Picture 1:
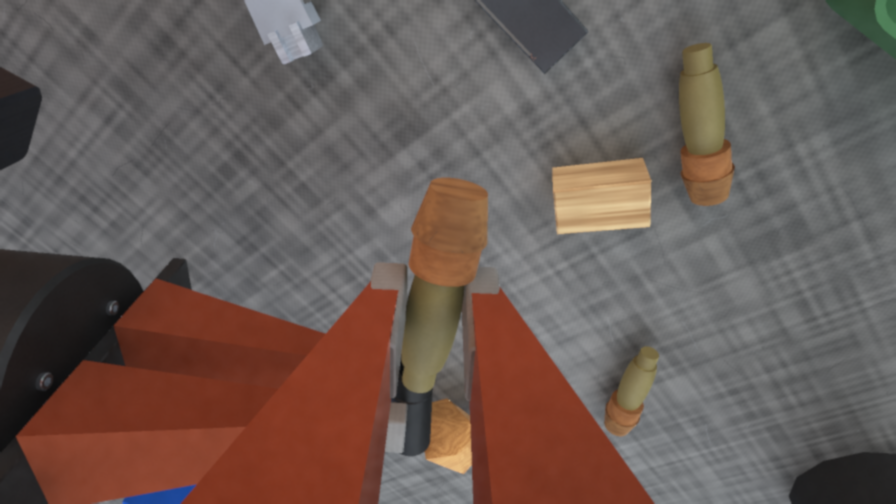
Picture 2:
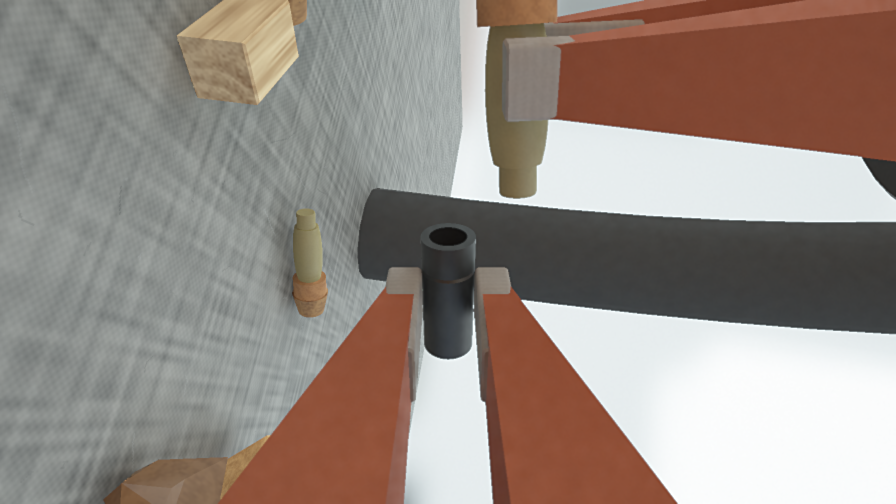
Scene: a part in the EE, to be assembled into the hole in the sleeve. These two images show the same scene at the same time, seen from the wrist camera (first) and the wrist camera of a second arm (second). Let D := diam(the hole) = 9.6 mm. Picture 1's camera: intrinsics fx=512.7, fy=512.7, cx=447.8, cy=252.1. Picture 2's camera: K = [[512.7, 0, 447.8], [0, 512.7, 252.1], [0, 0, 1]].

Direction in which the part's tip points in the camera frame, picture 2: [0.06, 0.92, 0.40]
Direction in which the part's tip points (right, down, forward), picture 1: [-0.19, 0.87, 0.45]

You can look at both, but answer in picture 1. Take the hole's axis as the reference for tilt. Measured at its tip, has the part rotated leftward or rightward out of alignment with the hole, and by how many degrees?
Leftward, 8.2°
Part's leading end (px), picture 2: x=517, y=193
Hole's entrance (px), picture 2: x=448, y=236

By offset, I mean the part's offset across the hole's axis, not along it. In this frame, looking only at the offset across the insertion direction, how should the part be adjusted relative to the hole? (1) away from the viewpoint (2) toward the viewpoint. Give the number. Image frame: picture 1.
1

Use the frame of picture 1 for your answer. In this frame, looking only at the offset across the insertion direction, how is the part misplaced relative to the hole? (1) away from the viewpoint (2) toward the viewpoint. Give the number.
2
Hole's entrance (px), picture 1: x=412, y=367

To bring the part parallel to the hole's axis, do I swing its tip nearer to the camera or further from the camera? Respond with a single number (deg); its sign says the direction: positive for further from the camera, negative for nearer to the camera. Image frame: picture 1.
3.1

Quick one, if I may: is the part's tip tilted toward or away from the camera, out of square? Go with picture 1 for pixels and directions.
Toward
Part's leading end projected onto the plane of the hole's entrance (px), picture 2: x=514, y=231
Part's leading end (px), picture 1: x=418, y=382
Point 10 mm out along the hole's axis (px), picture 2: x=448, y=199
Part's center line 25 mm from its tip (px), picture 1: x=433, y=309
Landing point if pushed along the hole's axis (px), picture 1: x=417, y=408
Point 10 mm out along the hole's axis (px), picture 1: x=412, y=343
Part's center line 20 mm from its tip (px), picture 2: x=517, y=108
